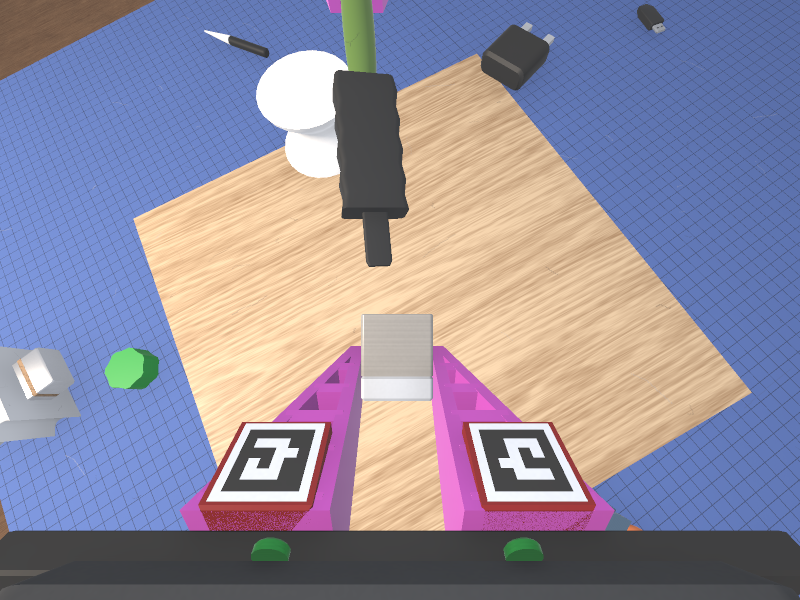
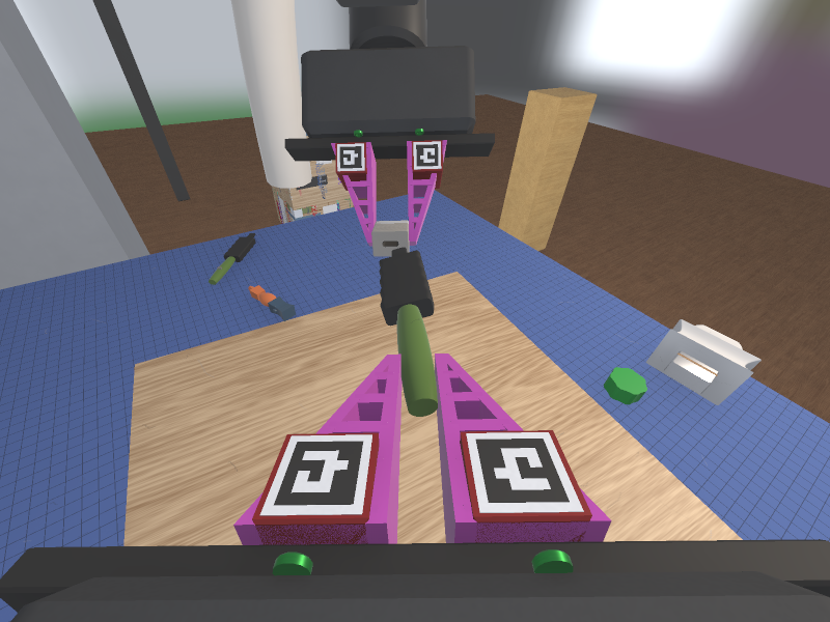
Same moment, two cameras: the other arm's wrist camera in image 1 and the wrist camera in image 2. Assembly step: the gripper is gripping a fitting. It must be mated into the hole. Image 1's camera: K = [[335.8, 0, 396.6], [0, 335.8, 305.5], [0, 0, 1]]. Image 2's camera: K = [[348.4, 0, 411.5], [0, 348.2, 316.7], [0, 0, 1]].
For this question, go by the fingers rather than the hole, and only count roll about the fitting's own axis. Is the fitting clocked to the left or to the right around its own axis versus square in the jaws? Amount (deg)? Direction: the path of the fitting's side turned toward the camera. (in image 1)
12 degrees right
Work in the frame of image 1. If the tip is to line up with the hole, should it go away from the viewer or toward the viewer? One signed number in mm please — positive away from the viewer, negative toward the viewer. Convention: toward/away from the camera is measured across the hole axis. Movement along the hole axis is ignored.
1
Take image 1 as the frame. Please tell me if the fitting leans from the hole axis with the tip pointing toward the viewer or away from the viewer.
Toward
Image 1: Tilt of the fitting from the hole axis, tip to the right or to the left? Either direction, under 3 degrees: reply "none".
Right
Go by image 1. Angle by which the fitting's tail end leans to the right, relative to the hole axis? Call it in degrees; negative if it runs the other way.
-5
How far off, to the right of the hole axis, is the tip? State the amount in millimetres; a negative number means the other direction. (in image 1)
-5
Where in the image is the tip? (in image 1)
(379, 265)
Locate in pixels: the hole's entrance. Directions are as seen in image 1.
(397, 313)
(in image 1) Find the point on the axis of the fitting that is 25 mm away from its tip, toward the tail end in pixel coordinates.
(372, 185)
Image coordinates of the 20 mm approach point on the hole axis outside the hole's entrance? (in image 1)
(397, 246)
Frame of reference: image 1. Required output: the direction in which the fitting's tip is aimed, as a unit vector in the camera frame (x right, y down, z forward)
[0.09, 0.99, -0.11]
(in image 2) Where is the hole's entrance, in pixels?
(390, 243)
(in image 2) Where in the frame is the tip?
(398, 249)
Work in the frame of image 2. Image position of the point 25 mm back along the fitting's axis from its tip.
(402, 271)
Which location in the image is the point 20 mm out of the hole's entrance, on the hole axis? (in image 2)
(388, 255)
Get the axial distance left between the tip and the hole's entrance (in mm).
14
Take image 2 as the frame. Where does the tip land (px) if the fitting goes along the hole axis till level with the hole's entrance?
(399, 241)
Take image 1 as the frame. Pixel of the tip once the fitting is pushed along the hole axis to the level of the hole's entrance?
(379, 313)
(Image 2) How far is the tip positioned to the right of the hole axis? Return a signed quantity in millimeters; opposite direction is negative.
5
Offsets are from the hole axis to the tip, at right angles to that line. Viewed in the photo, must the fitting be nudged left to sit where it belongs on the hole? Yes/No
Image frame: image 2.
Yes
